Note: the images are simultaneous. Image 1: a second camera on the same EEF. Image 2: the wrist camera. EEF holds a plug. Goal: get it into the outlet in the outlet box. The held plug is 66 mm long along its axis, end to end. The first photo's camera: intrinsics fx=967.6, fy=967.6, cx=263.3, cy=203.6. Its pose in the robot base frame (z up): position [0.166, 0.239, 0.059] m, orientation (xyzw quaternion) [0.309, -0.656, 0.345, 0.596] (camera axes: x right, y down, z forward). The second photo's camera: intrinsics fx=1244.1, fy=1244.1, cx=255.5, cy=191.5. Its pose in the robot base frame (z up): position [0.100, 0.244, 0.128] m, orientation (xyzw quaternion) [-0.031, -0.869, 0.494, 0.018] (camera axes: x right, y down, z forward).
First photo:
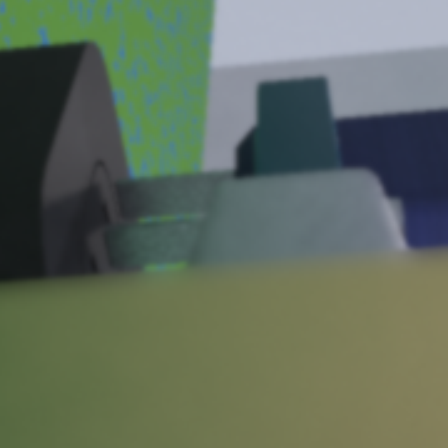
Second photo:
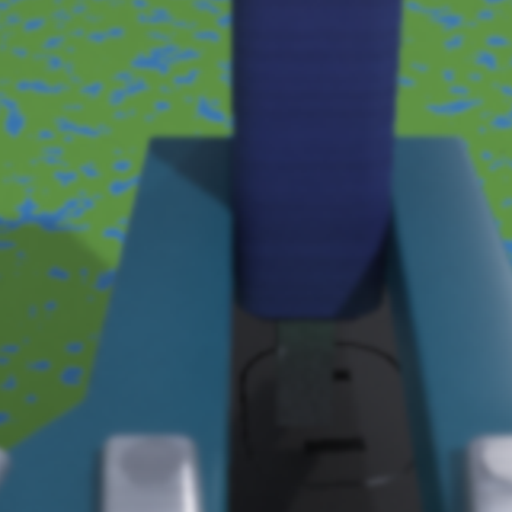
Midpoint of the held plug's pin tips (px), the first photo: x=112, y=222
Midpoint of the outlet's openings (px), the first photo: x=103, y=249
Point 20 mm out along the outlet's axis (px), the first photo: x=241, y=237
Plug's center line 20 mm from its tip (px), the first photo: x=251, y=210
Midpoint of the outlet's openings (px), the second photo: x=328, y=409
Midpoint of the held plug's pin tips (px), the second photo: x=302, y=388
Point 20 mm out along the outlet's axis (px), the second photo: x=333, y=273
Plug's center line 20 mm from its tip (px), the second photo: x=305, y=251
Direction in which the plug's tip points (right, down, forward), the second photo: [0.00, 0.86, 0.51]
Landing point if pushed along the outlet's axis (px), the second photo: x=301, y=399
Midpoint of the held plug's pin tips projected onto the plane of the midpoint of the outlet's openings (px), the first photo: x=101, y=223
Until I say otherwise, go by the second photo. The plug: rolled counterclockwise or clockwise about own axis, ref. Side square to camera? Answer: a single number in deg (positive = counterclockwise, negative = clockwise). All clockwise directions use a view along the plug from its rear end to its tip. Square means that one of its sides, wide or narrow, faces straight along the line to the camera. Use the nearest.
3
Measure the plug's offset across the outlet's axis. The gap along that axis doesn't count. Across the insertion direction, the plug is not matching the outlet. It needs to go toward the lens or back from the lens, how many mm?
Toward the lens, 2 mm.
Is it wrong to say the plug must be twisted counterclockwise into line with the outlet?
No
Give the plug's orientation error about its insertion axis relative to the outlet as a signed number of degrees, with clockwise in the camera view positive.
4°
